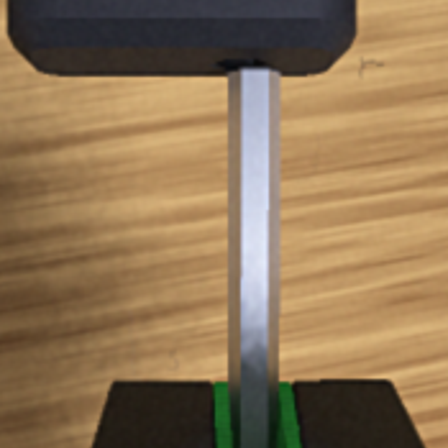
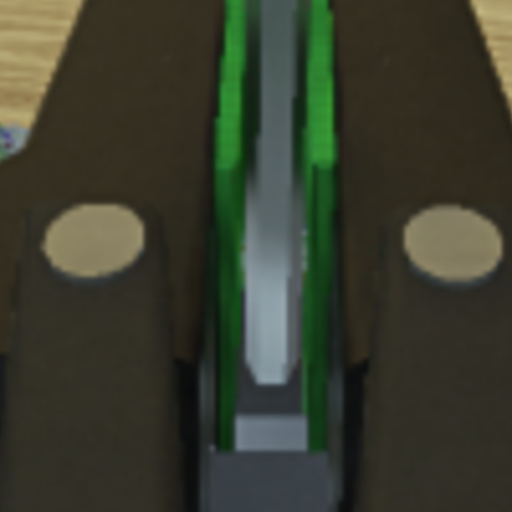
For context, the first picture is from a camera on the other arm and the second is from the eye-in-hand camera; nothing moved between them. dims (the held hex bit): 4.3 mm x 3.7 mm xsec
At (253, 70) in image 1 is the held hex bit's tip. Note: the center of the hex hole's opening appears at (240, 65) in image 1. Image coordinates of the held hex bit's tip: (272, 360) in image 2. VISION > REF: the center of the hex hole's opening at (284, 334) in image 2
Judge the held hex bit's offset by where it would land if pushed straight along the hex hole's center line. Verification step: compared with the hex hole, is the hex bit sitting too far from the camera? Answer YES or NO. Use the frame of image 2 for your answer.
NO
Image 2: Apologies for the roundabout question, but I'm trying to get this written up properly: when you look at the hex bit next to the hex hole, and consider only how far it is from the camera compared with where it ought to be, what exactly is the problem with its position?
It's too close to the camera
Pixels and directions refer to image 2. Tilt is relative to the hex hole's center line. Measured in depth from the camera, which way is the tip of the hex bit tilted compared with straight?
Toward the camera
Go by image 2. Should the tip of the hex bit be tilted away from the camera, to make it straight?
Yes
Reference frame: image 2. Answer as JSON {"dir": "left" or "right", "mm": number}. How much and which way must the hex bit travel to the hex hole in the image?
{"dir": "right", "mm": 1}
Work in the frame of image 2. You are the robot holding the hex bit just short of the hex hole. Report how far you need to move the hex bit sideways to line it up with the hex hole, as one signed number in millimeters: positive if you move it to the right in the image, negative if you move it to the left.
+1 mm
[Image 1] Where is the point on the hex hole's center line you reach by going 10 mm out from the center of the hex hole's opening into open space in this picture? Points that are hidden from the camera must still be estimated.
(241, 189)
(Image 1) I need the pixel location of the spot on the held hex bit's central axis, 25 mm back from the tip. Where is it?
(253, 384)
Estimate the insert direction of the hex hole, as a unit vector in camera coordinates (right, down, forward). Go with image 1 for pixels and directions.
[0.00, -1.00, -0.03]
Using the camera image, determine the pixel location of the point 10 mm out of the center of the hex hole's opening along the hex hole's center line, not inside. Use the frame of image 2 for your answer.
(285, 284)
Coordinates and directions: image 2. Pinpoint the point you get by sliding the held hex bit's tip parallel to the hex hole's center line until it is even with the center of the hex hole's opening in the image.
(271, 364)
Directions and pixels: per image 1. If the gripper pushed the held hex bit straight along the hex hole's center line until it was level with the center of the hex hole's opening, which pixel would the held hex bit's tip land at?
(253, 59)
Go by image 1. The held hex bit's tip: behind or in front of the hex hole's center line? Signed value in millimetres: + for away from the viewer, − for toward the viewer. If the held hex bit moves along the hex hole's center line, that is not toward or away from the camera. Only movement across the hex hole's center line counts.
-2
